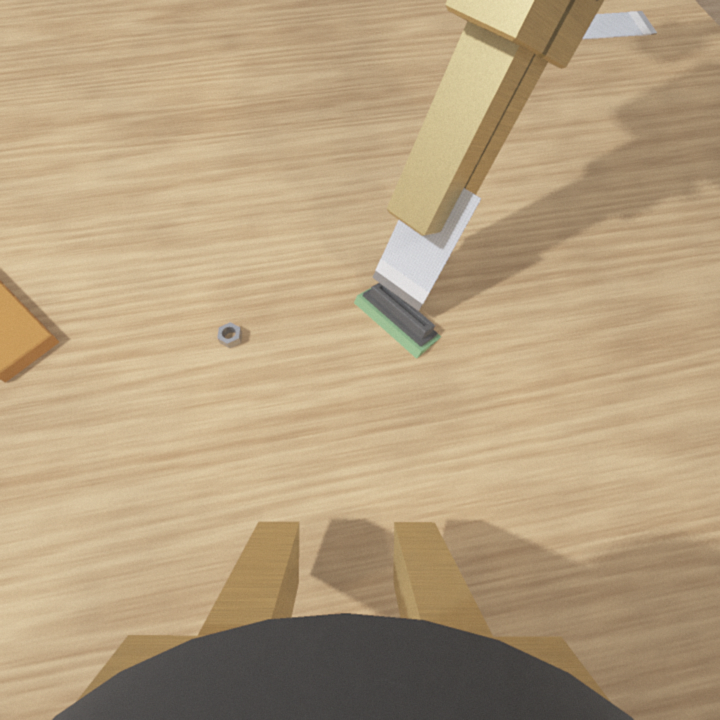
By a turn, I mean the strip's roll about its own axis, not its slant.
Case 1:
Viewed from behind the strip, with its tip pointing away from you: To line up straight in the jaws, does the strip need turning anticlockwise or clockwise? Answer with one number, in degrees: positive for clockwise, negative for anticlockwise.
4
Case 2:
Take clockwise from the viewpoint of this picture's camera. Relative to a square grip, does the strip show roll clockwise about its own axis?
No
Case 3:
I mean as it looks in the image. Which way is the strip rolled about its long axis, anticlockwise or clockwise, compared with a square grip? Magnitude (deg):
Anticlockwise, 4°
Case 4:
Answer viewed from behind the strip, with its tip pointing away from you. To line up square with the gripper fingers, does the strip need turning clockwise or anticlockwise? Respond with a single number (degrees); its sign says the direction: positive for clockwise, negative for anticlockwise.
4
